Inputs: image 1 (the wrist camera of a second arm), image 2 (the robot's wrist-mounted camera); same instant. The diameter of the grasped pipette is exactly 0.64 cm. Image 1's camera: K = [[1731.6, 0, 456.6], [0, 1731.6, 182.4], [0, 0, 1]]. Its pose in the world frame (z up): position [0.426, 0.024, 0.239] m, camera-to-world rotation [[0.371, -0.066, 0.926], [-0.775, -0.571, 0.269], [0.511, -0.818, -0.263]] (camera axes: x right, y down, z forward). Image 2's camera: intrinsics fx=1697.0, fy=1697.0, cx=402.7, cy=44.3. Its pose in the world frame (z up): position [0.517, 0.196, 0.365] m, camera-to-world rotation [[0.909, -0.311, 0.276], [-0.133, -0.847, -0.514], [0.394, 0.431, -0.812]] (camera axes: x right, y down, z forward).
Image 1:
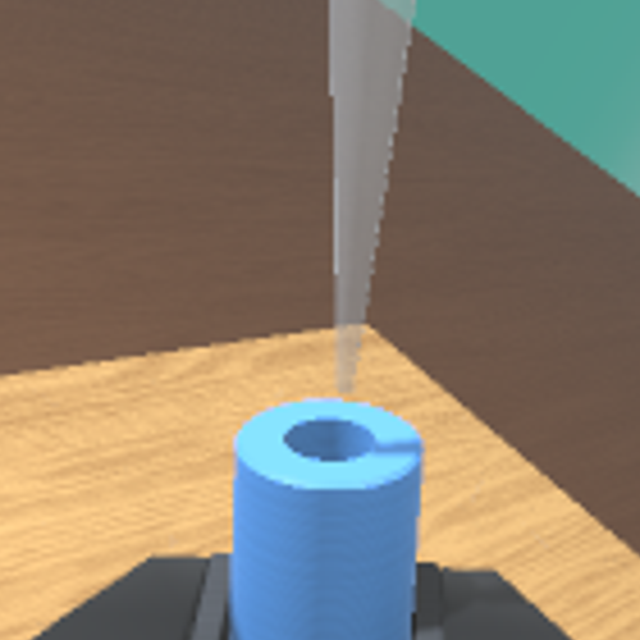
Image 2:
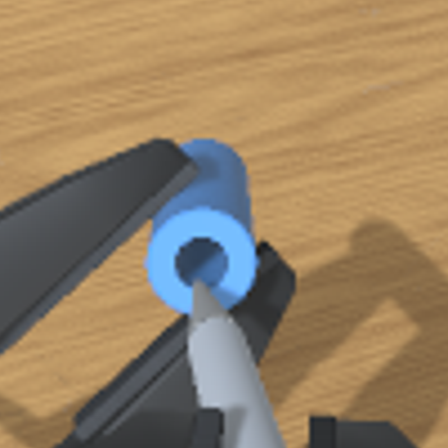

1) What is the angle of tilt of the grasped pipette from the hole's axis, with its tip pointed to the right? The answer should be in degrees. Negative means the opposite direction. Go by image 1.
-1

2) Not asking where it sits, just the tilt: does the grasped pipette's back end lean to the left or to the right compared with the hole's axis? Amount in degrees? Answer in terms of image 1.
Right, 1°

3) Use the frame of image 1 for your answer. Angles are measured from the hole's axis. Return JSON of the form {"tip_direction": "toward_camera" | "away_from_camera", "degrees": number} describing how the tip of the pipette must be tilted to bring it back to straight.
{"tip_direction": "away_from_camera", "degrees": 4}

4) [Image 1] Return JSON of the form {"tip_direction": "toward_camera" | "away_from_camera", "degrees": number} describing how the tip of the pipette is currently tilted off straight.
{"tip_direction": "toward_camera", "degrees": 4}

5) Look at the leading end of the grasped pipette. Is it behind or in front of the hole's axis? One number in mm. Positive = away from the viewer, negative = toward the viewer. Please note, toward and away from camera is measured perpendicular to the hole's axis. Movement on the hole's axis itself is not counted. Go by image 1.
-1.4

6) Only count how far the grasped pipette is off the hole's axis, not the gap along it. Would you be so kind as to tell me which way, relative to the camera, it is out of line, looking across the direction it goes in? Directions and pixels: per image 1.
Toward the camera

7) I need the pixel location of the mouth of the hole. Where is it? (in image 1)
(330, 439)

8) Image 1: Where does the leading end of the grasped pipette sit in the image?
(344, 389)

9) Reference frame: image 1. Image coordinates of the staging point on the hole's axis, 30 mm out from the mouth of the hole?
(348, 68)

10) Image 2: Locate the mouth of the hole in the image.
(201, 263)

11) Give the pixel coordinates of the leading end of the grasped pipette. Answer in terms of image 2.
(198, 284)

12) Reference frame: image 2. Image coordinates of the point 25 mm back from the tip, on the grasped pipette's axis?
(211, 328)

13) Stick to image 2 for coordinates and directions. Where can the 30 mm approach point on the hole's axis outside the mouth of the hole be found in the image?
(199, 323)

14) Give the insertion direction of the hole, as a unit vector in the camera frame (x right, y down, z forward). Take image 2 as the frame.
[-0.11, -0.11, 0.99]

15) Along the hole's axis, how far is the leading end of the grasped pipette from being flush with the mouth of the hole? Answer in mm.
5.0 mm

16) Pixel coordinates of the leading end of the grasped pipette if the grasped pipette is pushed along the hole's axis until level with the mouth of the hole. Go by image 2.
(198, 275)

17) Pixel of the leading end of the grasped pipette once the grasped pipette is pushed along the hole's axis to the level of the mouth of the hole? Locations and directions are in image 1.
(341, 448)

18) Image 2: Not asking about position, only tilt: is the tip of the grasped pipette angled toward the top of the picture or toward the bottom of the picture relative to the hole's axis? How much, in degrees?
Down, 2°

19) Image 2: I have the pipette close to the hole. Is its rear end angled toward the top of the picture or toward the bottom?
Top
